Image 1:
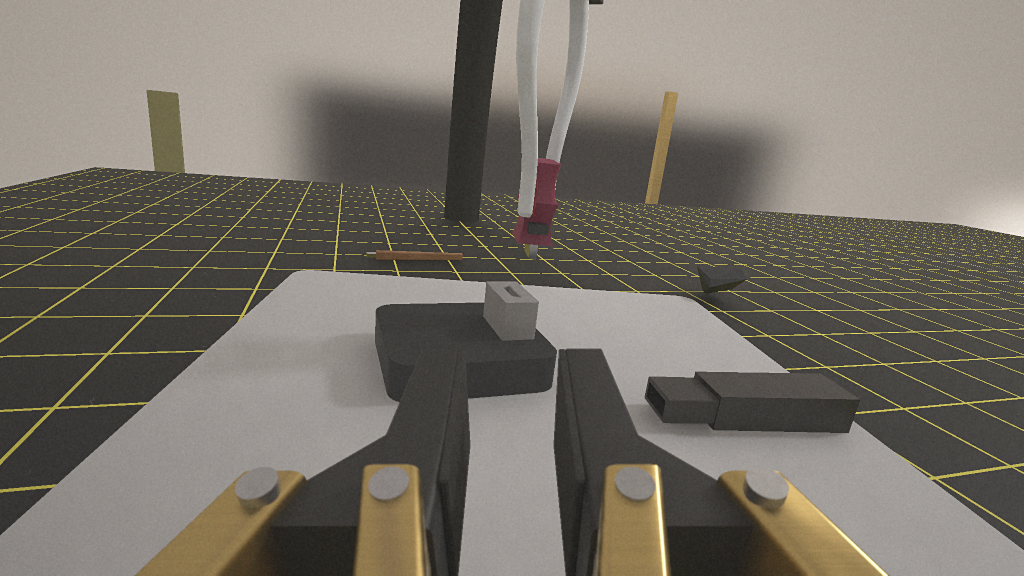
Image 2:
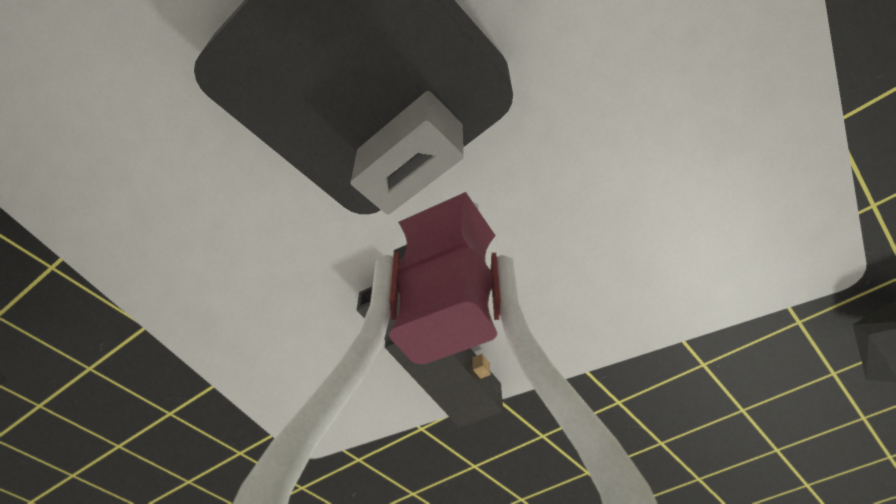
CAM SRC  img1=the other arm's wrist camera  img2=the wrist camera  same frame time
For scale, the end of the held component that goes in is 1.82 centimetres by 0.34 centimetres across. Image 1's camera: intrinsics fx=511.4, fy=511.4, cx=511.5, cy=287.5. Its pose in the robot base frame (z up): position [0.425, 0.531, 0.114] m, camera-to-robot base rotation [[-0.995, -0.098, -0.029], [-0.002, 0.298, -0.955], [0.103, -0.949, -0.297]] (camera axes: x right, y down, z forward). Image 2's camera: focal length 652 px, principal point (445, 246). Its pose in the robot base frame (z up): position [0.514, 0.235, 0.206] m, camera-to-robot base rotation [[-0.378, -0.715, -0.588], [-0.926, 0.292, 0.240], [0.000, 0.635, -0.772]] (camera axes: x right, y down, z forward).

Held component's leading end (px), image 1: (529, 254)
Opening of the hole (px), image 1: (511, 291)
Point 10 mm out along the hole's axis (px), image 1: (513, 272)
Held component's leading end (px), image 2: (447, 210)
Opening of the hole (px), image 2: (406, 170)
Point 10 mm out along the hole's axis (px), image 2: (404, 188)
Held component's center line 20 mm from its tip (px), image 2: (446, 256)
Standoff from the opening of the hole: 17.0 mm
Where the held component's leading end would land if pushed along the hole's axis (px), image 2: (447, 178)
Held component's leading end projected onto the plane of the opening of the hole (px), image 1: (526, 286)

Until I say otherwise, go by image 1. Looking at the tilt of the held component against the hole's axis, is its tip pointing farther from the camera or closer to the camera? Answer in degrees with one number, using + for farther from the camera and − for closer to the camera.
2

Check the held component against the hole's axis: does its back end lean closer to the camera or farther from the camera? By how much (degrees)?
2° closer

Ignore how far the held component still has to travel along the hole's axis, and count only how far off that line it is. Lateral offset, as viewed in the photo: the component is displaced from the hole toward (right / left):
Right

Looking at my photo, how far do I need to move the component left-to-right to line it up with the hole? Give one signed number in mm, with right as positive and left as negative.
-7.1 mm

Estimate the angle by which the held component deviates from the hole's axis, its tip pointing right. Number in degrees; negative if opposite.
-1

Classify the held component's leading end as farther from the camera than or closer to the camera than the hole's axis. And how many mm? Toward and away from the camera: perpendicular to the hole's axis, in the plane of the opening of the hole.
11.0 mm farther

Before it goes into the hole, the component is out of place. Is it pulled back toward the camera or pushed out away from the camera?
Pushed out

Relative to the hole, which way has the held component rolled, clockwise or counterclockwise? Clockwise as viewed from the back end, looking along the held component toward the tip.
Clockwise

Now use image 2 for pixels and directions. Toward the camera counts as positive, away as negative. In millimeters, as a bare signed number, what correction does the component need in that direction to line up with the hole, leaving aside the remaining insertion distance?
2.3
